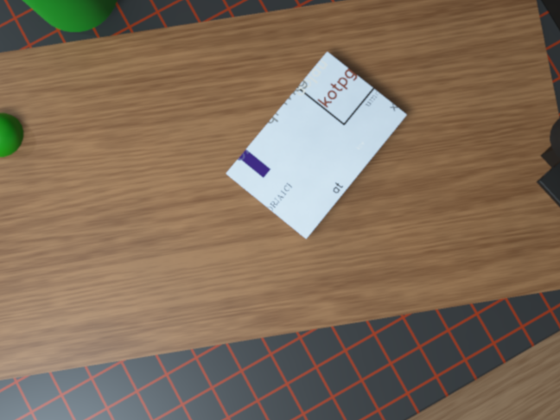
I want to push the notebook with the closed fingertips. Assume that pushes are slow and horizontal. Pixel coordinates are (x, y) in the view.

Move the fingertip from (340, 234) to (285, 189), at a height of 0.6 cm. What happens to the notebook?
It slides, and turns clockwise by about 25° (seen from above).

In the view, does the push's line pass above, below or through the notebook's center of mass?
Below it

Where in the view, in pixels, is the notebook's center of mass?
(316, 145)
